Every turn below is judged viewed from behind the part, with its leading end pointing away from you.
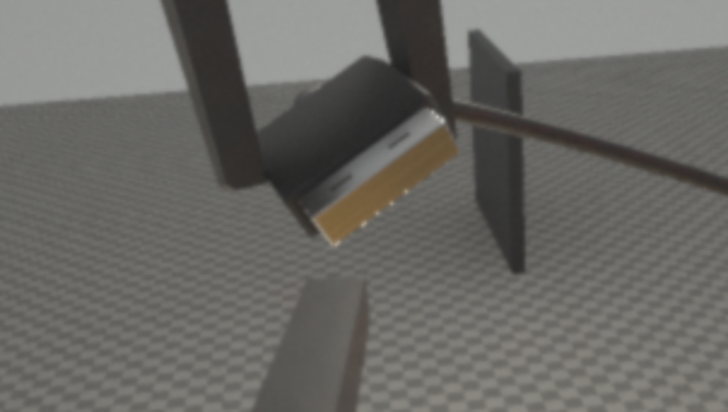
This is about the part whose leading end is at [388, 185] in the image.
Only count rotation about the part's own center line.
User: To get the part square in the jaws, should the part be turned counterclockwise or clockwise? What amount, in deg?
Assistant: counterclockwise, 28 degrees
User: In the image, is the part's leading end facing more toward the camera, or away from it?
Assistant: toward
